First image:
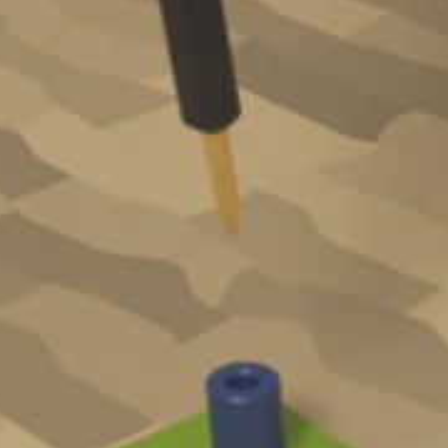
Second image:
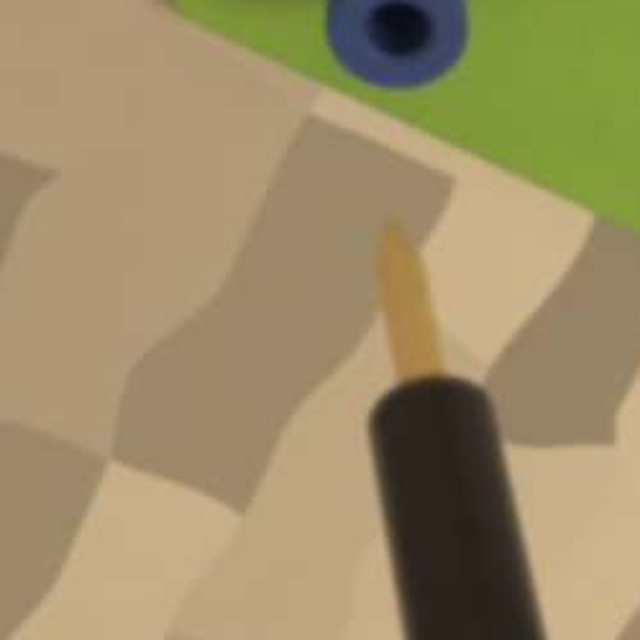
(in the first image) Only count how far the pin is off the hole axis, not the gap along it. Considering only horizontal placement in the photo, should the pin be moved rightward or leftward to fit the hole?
It should be moved leftward.

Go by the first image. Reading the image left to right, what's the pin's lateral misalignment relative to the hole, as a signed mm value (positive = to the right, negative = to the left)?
+1 mm

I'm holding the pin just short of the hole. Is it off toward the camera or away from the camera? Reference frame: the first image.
It's off away from the camera.

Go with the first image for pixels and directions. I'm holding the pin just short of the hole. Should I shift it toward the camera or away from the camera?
I should shift it toward the camera.

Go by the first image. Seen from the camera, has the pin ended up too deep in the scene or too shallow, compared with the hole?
Too deep

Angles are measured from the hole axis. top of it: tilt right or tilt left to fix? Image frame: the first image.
right

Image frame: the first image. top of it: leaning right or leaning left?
left

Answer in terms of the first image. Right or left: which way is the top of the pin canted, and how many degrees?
Left, 4 degrees

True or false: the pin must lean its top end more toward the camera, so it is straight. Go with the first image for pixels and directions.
False

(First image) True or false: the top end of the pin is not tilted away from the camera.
True
